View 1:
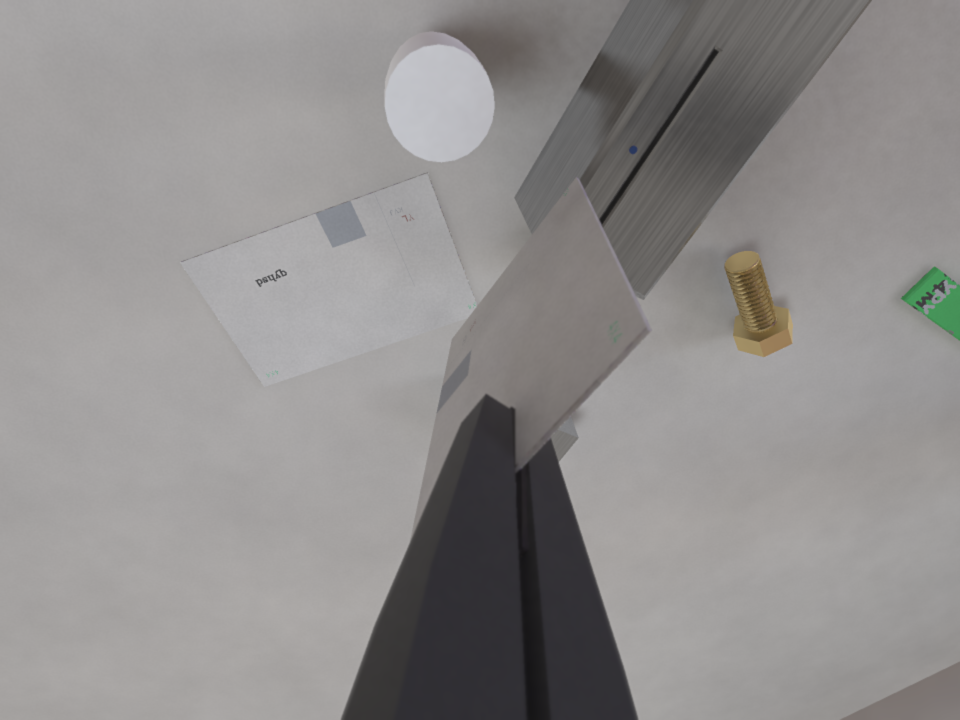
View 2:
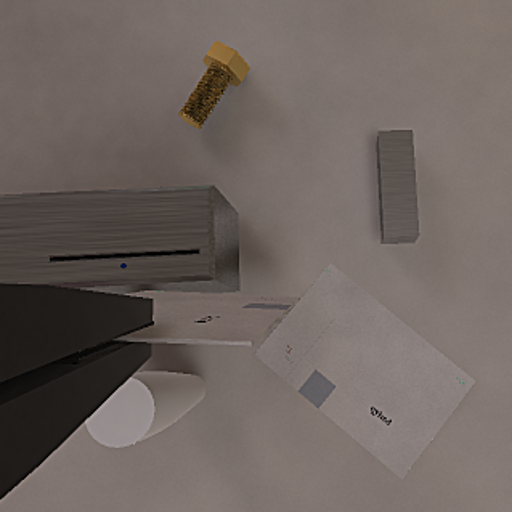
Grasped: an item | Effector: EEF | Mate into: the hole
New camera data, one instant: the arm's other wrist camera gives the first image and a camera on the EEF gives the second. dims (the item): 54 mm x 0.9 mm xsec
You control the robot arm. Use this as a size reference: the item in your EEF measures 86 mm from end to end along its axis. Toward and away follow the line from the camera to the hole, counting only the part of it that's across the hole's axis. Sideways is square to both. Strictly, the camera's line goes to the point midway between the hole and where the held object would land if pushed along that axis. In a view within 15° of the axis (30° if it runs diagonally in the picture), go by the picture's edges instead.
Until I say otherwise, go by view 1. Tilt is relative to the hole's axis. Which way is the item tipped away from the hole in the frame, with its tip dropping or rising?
dropping

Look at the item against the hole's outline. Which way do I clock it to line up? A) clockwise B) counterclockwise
B

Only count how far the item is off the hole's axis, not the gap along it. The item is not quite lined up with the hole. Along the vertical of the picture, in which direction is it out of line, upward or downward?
Downward

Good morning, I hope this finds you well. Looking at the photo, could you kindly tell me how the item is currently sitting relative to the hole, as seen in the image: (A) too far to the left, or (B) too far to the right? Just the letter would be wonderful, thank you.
A

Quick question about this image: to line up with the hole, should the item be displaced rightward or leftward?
It should be displaced rightward.

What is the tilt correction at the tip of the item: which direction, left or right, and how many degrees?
Left, 9°
